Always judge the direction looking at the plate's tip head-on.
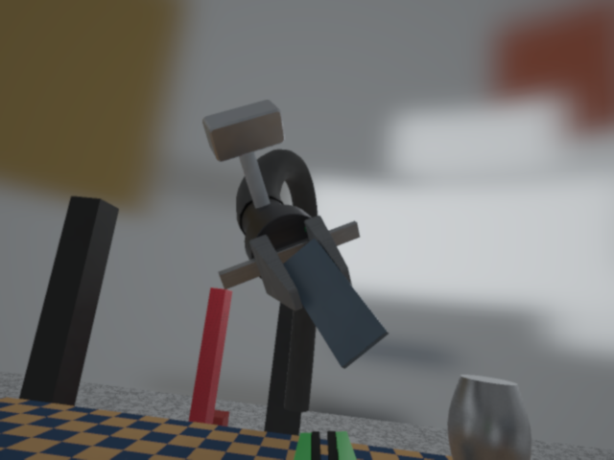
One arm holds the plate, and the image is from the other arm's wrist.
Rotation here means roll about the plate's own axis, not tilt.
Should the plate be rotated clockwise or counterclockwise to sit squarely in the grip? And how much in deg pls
24° clockwise

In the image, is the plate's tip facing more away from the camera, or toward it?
Toward

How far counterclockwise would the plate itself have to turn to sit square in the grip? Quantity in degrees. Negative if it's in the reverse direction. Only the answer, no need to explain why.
-24
